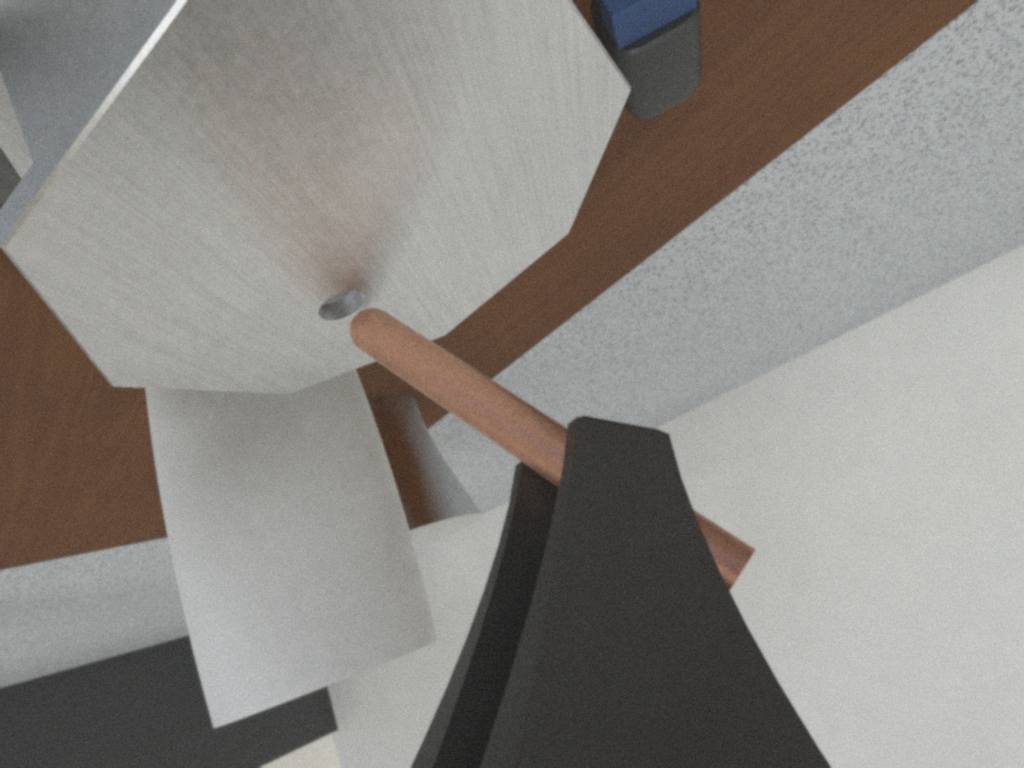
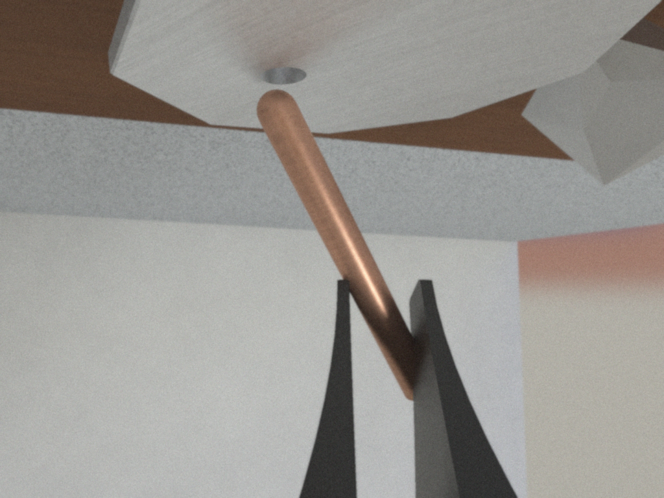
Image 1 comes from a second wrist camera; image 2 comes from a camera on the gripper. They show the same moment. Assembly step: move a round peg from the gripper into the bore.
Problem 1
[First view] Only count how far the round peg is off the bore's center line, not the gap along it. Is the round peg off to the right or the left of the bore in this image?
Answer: The right
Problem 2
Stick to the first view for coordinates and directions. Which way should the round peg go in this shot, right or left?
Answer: It should go left.
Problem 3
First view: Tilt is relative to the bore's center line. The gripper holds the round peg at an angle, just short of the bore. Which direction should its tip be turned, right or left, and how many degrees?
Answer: Right, 23 degrees
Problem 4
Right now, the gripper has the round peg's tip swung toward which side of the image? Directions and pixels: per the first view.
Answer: Left
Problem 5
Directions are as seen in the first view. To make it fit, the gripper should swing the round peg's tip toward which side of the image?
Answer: Right
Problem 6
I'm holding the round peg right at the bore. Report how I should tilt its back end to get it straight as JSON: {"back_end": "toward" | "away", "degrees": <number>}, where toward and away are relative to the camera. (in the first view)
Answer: {"back_end": "away", "degrees": 15}
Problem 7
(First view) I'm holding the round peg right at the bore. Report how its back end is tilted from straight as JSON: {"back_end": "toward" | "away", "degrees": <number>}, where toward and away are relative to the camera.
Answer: {"back_end": "toward", "degrees": 15}
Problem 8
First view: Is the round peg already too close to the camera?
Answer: No
